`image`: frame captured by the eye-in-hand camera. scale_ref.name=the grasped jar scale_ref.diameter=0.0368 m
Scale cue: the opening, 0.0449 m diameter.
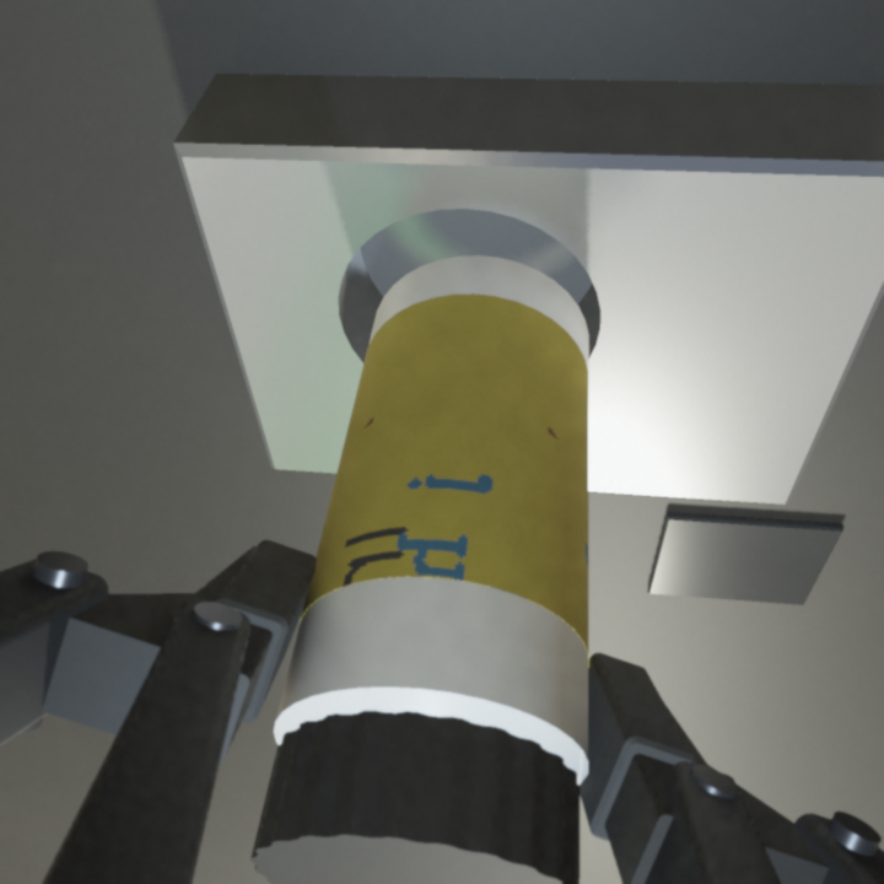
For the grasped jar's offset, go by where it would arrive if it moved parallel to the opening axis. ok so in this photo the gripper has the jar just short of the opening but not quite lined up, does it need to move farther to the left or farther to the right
farther to the left
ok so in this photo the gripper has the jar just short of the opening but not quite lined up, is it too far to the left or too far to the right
too far to the right
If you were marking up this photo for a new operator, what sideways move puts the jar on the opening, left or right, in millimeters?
Left, 2.6 mm
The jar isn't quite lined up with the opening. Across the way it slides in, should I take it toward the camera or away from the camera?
toward
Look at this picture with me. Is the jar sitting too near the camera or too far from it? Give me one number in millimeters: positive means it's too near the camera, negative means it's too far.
-2.4 mm
